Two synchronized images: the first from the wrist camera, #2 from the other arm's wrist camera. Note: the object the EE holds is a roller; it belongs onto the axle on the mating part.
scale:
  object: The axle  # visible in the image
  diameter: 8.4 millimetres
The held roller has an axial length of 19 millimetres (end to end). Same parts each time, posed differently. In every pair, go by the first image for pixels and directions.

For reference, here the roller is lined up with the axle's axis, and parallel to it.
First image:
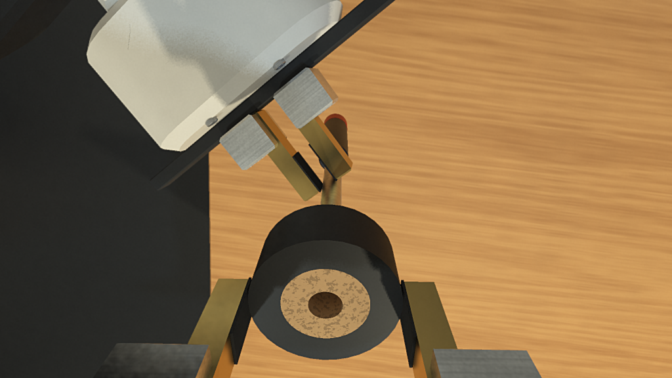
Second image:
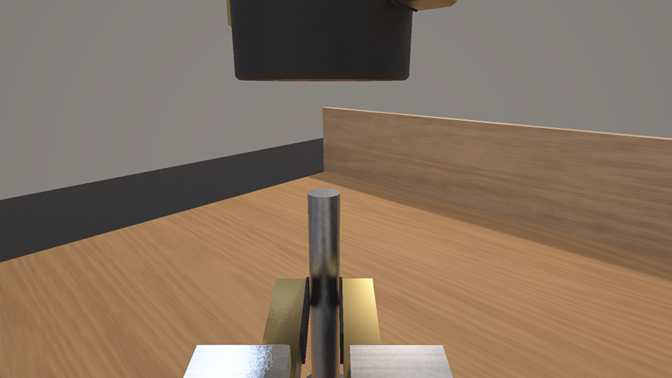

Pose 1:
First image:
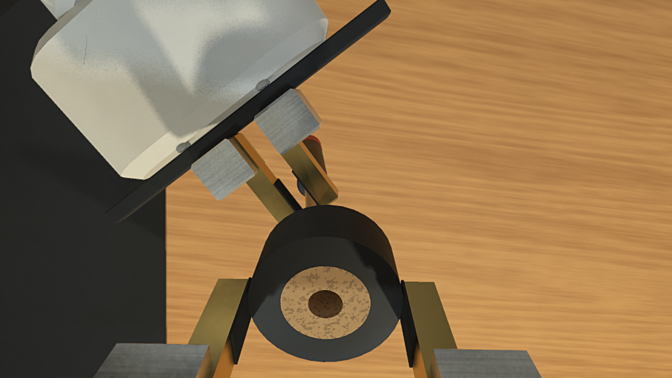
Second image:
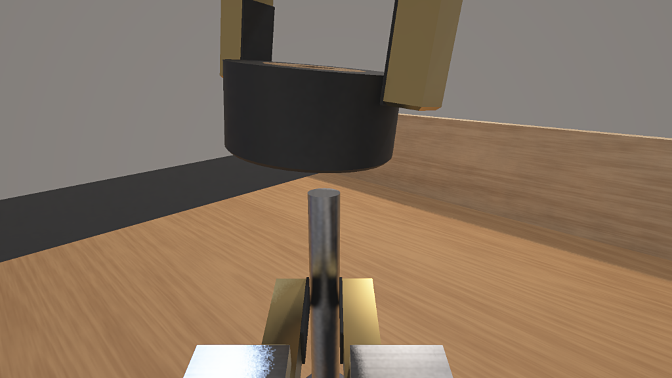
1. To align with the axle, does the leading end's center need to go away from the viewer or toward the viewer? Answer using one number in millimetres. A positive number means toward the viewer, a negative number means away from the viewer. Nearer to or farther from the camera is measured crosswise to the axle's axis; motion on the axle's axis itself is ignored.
-2.9
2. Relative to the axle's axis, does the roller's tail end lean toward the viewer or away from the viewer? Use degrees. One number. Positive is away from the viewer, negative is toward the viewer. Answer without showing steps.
-1
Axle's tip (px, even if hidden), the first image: [320, 251]

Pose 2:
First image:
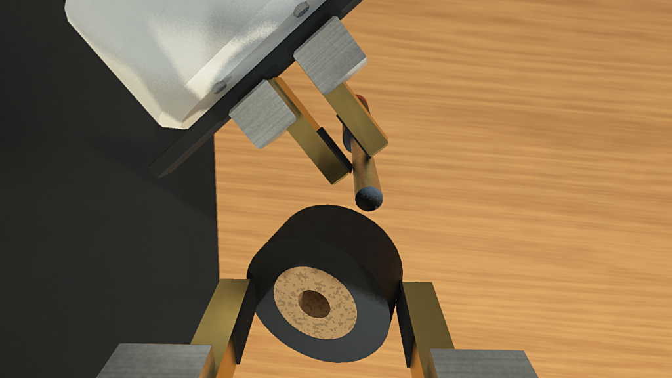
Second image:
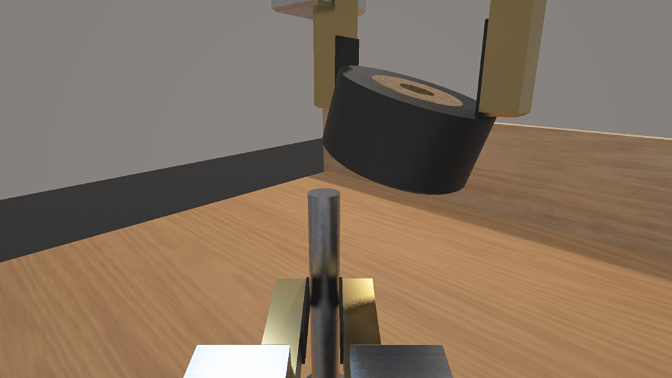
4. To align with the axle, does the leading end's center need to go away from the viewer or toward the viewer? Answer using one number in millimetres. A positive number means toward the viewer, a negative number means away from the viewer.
17.2
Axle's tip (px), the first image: [369, 199]

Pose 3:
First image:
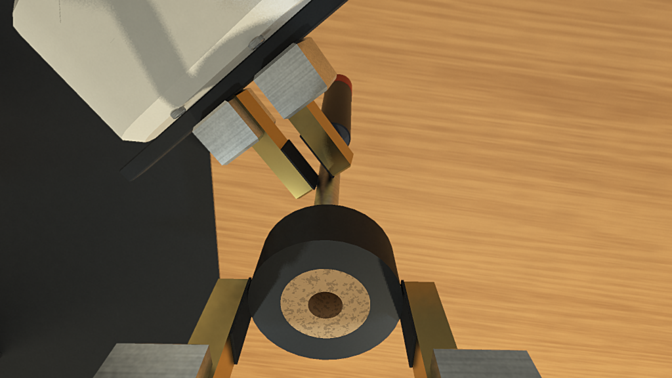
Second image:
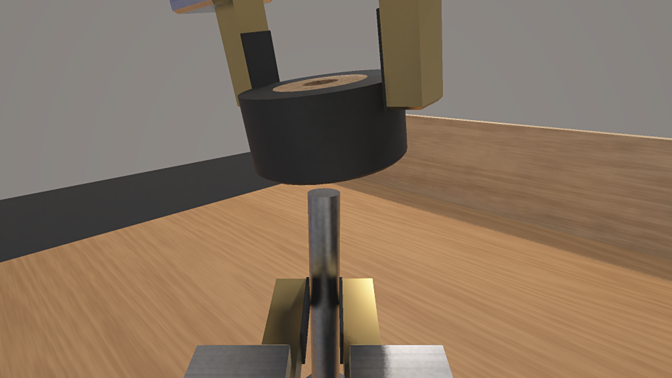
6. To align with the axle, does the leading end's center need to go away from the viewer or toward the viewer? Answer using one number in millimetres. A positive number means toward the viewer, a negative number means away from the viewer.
5.0
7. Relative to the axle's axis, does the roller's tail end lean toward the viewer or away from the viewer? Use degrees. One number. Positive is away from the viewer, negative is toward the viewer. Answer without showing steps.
-10
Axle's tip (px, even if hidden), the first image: [323, 229]

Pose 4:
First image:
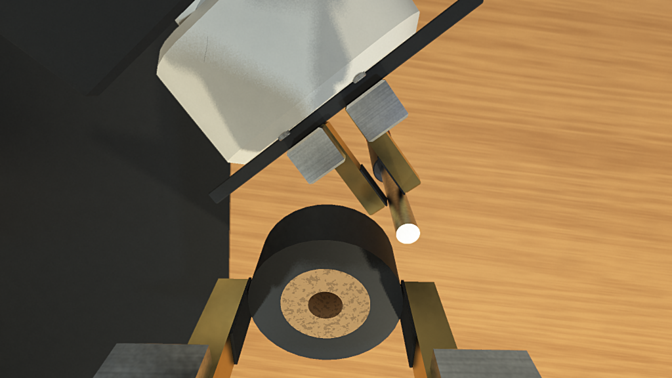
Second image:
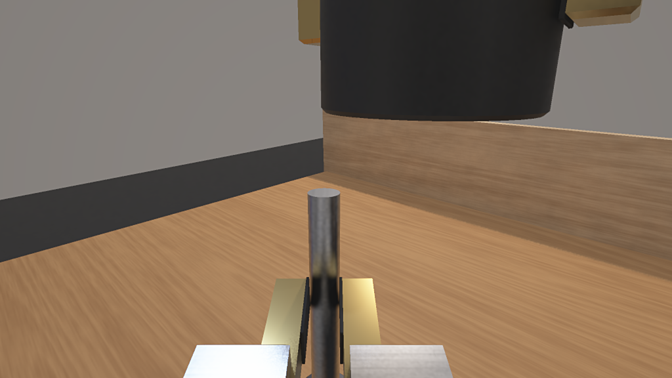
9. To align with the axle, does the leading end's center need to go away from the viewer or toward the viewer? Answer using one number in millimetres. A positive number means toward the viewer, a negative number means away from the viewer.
-7.6
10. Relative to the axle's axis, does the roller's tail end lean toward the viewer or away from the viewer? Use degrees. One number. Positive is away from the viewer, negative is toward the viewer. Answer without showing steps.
0
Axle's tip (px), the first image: [407, 233]
